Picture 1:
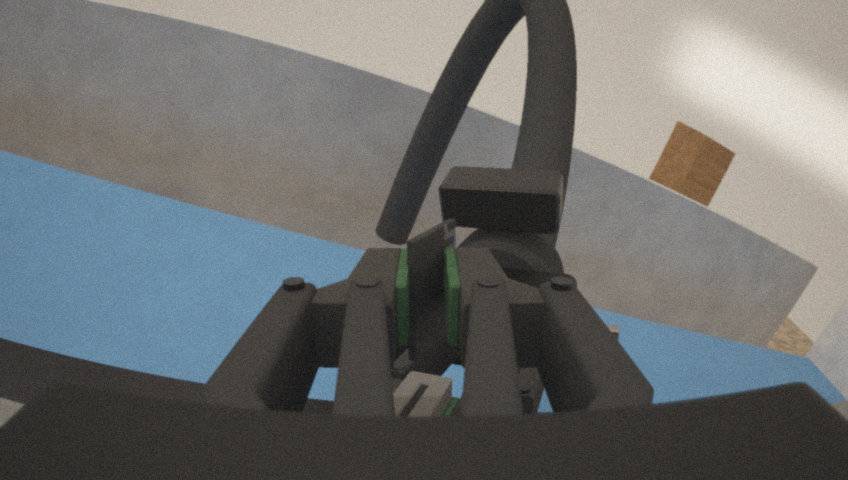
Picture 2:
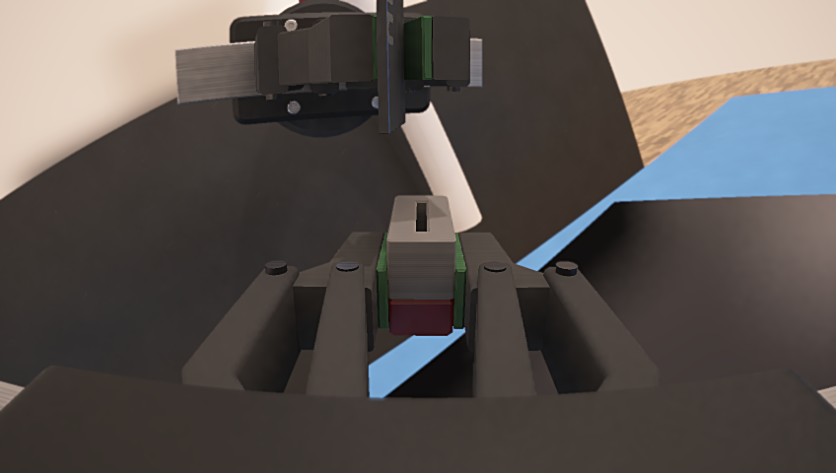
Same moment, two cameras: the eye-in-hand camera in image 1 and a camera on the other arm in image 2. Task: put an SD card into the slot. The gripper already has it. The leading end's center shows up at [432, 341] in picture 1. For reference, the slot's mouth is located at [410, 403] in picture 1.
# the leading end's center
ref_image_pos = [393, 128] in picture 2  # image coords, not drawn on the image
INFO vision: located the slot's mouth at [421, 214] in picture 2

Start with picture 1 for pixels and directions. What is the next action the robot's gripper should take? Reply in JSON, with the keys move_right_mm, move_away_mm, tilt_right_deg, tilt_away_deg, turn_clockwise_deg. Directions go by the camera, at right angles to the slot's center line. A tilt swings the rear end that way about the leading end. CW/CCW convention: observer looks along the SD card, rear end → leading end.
{"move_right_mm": -6.5, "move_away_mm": 1.0, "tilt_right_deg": 0, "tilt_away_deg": 1, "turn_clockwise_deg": -6}

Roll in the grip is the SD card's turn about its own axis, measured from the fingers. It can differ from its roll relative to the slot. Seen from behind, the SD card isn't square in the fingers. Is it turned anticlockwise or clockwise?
clockwise
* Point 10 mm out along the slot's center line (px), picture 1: [410, 375]
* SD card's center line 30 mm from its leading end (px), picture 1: [433, 236]
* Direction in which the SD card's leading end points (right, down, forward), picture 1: [0.00, 0.96, 0.28]
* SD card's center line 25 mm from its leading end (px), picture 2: [391, 20]
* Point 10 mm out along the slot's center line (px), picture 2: [421, 174]
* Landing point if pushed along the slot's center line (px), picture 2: [394, 216]
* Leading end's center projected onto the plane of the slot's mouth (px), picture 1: [433, 405]
